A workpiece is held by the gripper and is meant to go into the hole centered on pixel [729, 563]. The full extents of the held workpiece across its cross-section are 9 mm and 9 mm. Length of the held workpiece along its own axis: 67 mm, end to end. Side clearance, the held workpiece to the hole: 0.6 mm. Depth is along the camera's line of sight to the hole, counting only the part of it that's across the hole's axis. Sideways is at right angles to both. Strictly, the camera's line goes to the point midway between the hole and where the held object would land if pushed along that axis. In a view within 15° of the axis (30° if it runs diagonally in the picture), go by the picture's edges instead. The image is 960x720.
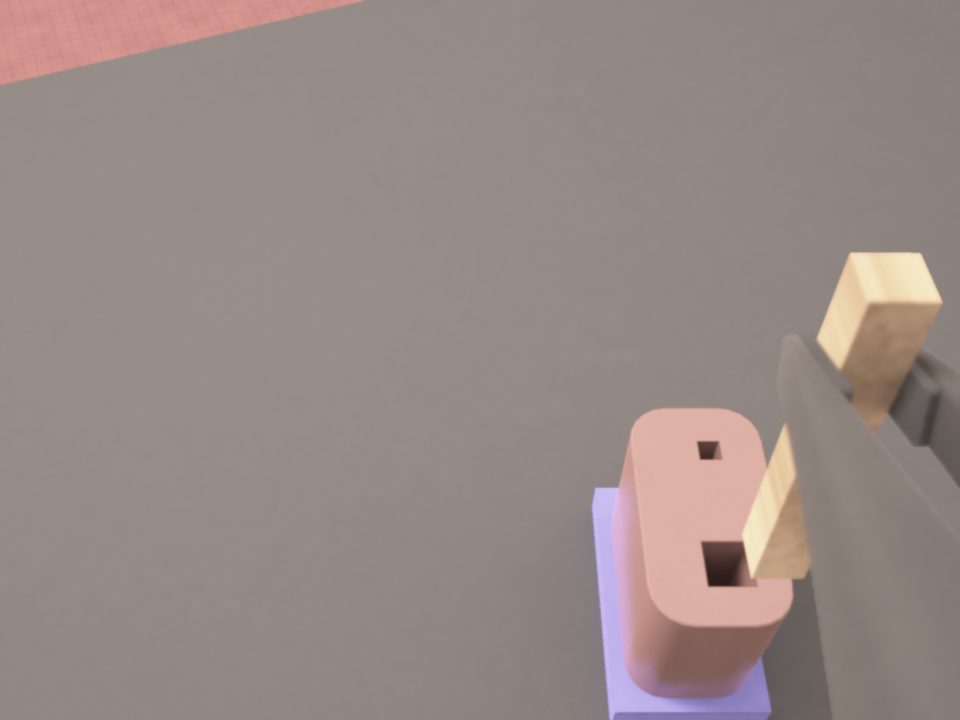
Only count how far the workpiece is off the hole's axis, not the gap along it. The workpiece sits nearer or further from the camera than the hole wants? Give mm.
Nearer, 10.6 mm.
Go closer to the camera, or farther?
Farther.
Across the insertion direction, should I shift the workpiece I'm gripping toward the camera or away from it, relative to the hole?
I should shift it away from the camera.
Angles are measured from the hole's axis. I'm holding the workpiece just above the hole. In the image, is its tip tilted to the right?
Yes
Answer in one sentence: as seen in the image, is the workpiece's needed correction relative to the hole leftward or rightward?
Its needed correction is leftward.
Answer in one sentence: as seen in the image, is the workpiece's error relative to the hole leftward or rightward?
Its error is rightward.
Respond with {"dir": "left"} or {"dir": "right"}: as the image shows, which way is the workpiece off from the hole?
{"dir": "right"}
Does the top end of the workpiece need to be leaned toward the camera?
Yes
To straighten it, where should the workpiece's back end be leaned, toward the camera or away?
It should be leaned toward the camera.
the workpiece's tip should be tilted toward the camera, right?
no
